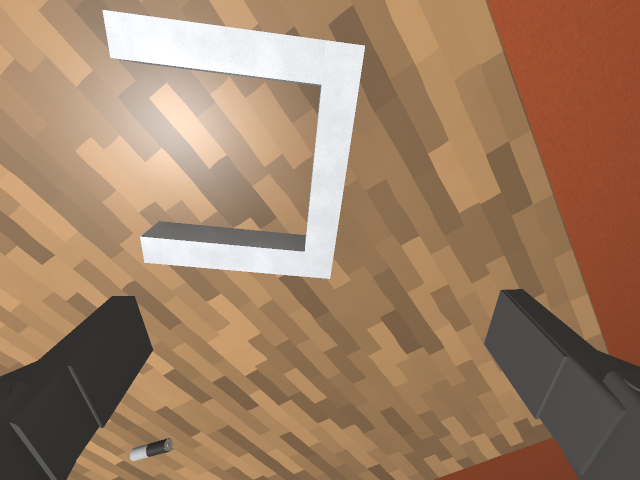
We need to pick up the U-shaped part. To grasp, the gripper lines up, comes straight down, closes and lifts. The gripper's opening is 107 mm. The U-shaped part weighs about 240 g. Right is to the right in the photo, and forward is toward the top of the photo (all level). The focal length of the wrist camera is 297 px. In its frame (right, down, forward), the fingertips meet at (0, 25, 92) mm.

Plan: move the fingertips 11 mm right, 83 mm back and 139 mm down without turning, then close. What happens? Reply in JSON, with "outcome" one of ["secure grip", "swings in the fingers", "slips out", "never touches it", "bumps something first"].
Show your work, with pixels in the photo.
Open fingertips: (266, 287) and (392, 284)
Their height above the table: 17 mm
Way in: clear.
Between the pads: nothing. They close 5 mm to the side of it.
Answer: {"outcome": "never touches it"}

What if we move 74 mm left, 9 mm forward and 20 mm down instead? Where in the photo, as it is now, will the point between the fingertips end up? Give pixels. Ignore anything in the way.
(109, 264)

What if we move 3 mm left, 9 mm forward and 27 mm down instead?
(308, 253)

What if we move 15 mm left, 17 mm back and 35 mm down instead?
(282, 297)

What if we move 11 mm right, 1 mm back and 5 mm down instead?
(352, 311)

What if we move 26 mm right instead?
(402, 321)

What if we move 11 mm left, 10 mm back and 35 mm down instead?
(291, 284)

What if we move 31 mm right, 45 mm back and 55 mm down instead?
(375, 316)
